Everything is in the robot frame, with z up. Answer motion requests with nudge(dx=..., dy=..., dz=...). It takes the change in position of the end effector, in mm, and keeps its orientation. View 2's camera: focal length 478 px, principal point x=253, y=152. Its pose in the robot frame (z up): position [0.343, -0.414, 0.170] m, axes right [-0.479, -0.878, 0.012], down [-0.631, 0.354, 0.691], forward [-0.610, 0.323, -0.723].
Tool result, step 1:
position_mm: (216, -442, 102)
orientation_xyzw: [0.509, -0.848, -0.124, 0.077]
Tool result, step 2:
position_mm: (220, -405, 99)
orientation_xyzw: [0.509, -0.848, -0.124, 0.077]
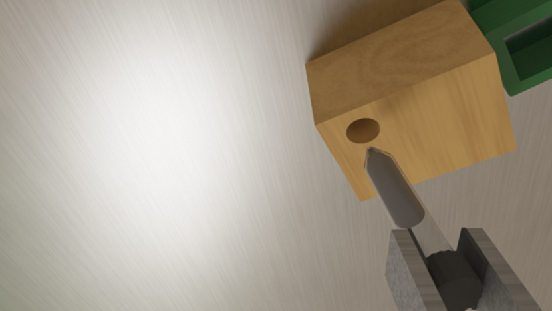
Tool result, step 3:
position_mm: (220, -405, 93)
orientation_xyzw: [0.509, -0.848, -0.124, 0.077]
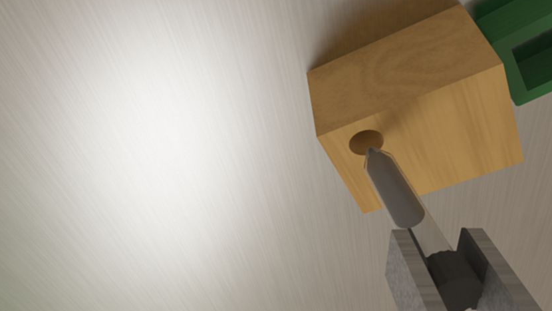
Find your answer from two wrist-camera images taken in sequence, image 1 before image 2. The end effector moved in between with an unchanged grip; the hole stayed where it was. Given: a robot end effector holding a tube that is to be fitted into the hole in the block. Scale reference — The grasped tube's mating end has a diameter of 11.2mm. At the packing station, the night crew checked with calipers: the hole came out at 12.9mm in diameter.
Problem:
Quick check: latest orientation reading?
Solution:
[0.509, -0.848, -0.124, 0.077]
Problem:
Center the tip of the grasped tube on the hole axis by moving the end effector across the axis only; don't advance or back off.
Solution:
nudge(dx=2, dy=0, dz=0)
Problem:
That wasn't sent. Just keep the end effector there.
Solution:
nudge(dx=0, dy=0, dz=0)
